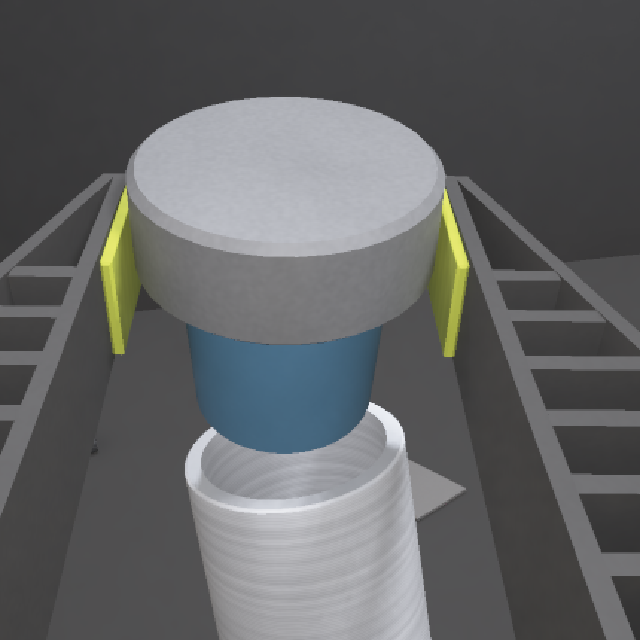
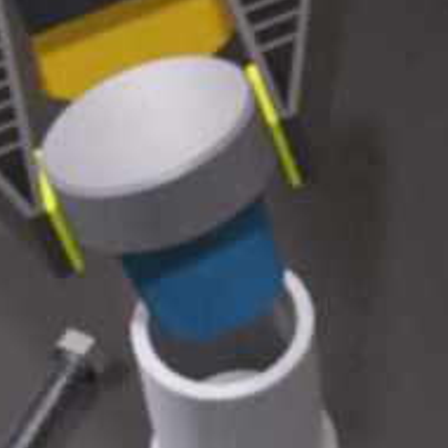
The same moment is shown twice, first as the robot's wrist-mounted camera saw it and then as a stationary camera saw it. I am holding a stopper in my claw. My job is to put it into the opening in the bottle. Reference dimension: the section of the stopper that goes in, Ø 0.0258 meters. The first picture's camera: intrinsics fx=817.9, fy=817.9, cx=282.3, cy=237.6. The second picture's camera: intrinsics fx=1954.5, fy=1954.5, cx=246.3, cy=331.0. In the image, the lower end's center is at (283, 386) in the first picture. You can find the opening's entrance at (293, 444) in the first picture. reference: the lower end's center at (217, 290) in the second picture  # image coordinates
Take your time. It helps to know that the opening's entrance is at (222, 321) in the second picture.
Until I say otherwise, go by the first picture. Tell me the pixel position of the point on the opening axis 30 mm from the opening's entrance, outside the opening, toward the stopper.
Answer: (258, 241)
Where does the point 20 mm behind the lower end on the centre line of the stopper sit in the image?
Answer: (284, 268)
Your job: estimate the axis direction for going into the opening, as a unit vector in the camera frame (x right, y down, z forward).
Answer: [0.15, 0.95, 0.26]
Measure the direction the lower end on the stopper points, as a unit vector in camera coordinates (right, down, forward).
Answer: [-0.01, 0.83, 0.56]
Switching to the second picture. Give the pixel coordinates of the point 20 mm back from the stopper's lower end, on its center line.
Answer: (177, 197)
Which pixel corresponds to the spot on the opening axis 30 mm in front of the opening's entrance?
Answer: (204, 211)
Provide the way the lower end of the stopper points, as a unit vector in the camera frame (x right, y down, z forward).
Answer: [0.31, 0.74, 0.59]
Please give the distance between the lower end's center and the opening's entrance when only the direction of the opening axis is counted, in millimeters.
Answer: 9.0
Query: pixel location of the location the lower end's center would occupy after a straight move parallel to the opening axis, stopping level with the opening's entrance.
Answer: (222, 322)
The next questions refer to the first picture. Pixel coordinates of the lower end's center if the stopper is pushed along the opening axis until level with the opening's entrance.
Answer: (293, 444)
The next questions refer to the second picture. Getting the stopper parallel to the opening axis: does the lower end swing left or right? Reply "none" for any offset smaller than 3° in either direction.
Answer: left
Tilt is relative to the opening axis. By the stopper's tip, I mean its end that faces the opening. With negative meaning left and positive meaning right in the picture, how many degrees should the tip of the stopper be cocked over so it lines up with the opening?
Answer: -11°
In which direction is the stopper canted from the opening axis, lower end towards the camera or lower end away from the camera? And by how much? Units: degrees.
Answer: 17° towards
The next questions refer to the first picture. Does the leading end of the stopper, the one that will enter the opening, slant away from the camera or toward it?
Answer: away
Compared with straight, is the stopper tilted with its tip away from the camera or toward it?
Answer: It's tilted with its tip away from the camera.
